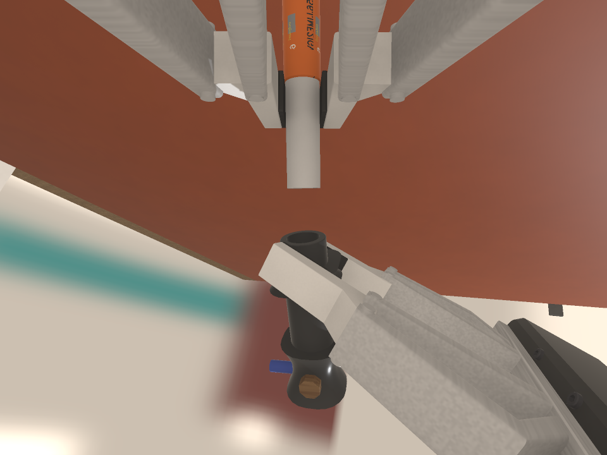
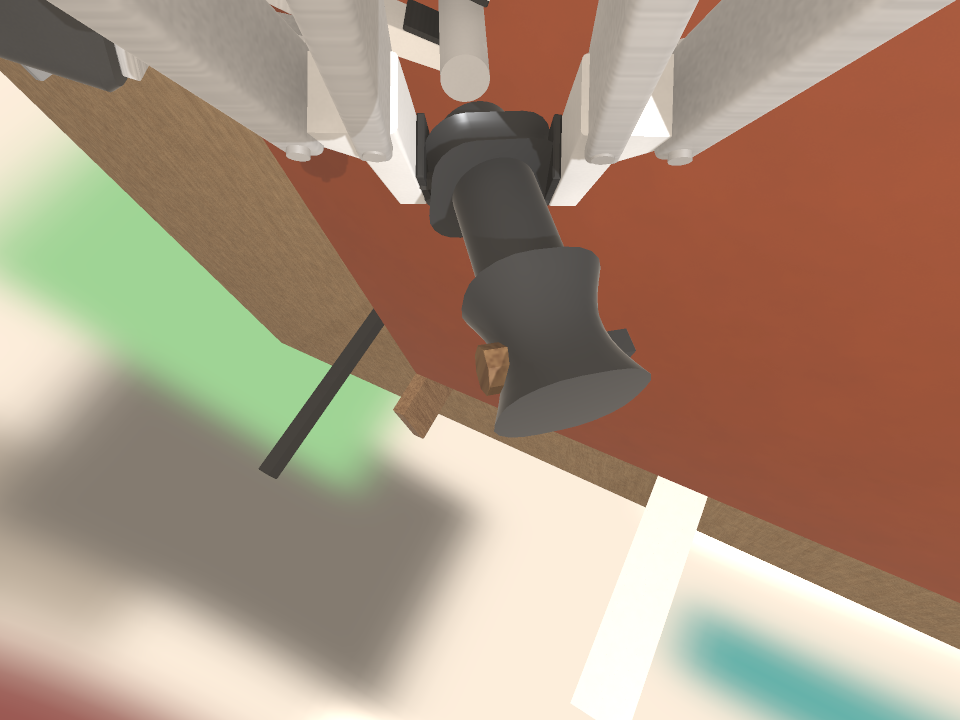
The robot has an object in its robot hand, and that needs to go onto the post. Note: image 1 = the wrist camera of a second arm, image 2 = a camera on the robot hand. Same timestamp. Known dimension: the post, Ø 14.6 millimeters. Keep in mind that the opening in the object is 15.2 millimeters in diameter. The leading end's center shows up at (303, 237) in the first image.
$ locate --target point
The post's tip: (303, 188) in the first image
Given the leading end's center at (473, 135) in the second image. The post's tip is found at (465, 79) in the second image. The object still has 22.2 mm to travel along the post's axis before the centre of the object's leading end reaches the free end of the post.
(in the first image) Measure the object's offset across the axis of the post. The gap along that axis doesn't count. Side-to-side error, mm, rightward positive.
-0.7 mm
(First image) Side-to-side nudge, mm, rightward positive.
0.7 mm
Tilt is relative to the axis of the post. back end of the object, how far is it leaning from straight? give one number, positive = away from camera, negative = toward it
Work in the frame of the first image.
+11°
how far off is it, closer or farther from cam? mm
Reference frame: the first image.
farther, 1.8 mm
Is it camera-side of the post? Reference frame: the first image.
No.
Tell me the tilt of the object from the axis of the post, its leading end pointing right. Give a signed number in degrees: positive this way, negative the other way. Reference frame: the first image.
-4
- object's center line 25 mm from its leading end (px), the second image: (497, 201)
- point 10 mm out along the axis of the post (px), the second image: (466, 101)
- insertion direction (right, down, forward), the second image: [-0.05, -0.90, 0.44]
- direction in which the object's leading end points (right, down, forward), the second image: [-0.25, -0.87, 0.42]
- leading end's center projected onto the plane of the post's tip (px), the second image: (470, 83)
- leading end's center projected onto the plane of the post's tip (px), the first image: (302, 188)
